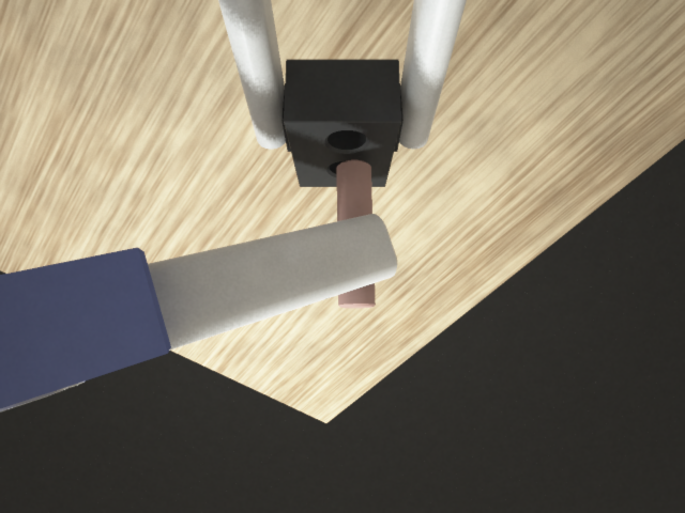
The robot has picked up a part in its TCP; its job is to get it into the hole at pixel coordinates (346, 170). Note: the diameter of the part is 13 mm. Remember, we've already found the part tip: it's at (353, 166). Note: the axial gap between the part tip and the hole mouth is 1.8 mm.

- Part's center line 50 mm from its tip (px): (356, 299)
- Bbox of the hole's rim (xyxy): [329, 162, 363, 177]
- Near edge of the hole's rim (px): (346, 162)
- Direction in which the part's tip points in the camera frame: [-0.02, -0.98, 0.19]
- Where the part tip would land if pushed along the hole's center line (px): (353, 162)
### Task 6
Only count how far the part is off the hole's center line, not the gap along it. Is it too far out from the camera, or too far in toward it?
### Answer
Too far in toward the camera, 7 mm.
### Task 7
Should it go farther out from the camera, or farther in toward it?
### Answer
Farther out from the camera, 7 mm.
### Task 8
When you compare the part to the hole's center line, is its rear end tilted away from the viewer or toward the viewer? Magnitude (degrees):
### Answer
Away, 4 deg
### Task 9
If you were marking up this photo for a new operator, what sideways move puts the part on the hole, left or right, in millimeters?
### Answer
Left, 3 mm
